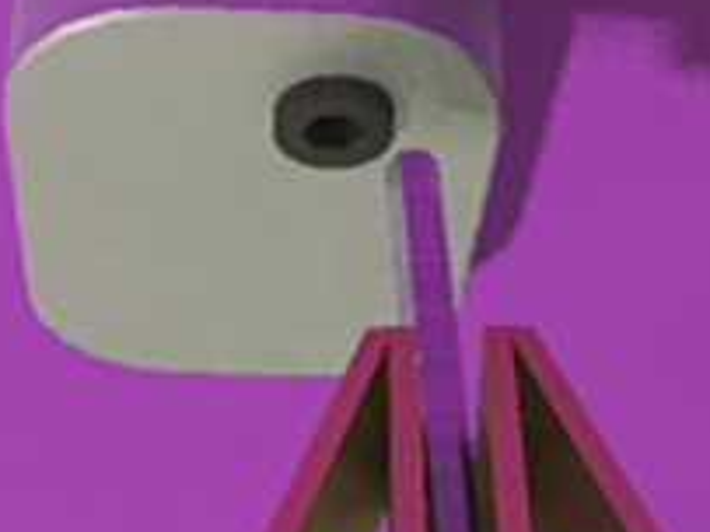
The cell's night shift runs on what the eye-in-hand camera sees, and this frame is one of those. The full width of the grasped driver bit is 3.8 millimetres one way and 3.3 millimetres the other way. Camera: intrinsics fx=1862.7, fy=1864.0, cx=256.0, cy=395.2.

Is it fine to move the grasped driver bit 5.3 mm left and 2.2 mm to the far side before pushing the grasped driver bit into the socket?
No. Tilt the grasped driver bit's rear end 4° left, pivoting on its tip. Roll it 5° clockwise, as seen from its rear end. Then make that move, and guide it straight in.
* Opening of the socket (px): (333, 134)
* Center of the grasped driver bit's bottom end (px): (410, 161)
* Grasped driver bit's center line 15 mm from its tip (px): (431, 351)
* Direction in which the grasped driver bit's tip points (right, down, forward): [-0.05, -0.88, 0.48]
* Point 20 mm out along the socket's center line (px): (333, 382)
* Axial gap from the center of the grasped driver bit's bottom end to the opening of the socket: 4.0 mm
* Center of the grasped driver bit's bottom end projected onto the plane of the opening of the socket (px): (409, 114)
